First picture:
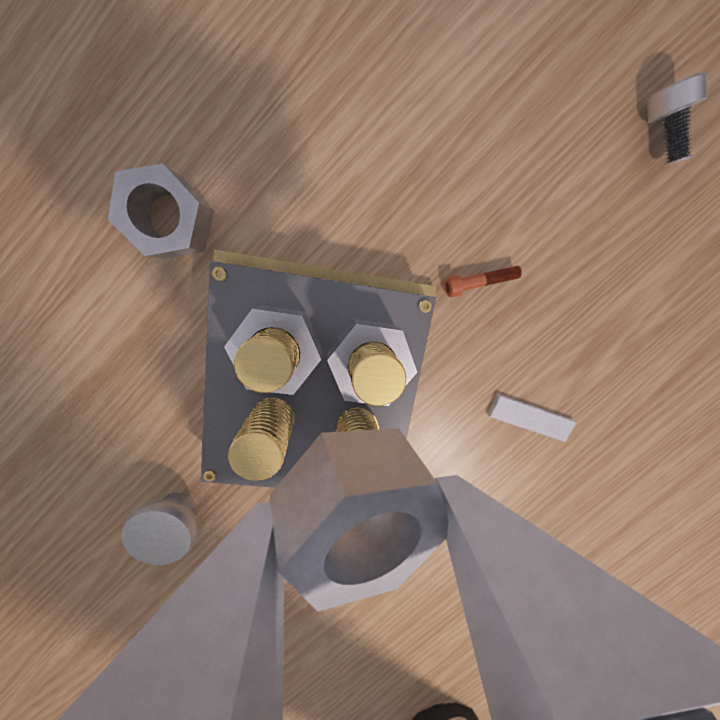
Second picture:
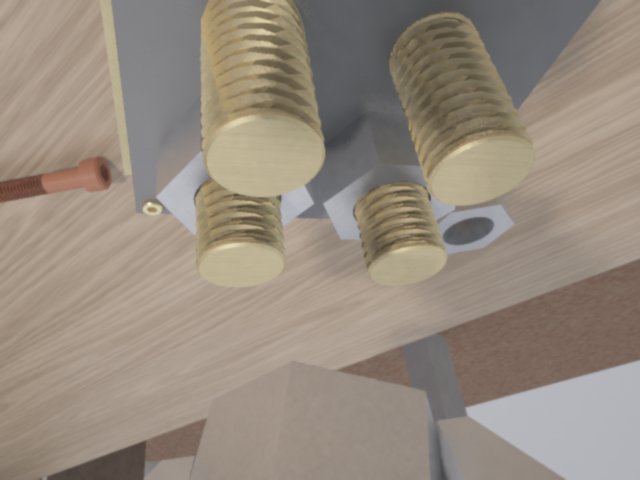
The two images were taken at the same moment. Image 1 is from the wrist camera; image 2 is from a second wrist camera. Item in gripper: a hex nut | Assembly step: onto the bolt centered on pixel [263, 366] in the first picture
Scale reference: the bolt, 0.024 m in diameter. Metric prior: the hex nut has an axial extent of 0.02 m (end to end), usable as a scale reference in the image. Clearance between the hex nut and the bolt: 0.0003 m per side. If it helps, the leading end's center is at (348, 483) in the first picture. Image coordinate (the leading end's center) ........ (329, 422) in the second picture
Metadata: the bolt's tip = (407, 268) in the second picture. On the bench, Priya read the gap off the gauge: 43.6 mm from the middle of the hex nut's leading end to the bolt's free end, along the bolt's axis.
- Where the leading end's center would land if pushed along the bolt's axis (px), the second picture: (303, 229)
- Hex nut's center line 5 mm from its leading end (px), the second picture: (326, 449)
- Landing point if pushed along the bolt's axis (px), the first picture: (343, 418)

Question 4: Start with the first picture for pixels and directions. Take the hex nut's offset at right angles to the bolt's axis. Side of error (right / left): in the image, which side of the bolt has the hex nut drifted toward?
Right

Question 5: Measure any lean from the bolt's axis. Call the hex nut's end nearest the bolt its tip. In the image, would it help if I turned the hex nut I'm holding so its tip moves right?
Yes
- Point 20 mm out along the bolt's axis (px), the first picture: (250, 381)
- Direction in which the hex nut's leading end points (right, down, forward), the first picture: [-0.33, -0.43, 0.84]

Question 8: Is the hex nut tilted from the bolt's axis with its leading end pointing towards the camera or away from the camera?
Towards

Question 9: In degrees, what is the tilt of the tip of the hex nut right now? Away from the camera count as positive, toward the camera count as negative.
-8°
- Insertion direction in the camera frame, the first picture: [-0.08, -0.25, 0.97]
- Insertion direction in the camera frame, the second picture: [-0.13, -0.84, 0.52]

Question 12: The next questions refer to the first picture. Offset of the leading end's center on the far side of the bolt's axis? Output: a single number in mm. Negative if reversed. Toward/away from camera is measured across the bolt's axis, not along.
+14.8

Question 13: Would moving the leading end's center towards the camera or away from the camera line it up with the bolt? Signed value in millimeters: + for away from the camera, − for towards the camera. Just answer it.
-14.8
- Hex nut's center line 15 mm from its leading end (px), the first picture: (367, 529)
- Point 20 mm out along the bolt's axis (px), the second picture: (425, 334)
